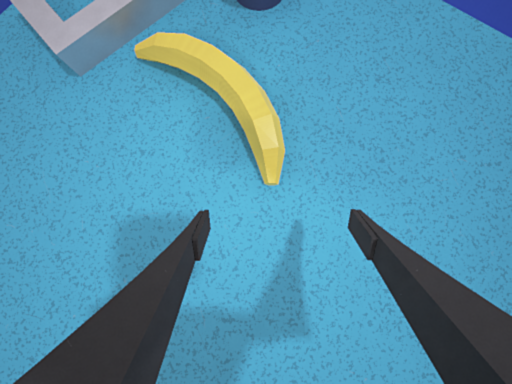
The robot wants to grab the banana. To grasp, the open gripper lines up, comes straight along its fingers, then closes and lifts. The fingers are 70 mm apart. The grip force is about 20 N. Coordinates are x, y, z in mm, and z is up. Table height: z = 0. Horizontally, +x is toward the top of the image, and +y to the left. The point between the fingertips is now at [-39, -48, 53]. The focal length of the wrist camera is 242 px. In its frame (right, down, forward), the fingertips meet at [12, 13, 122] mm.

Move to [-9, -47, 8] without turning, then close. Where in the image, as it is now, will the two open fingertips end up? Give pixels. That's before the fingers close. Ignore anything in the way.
[223, 181] and [322, 180]

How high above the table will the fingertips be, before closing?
8 mm

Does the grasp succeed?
No
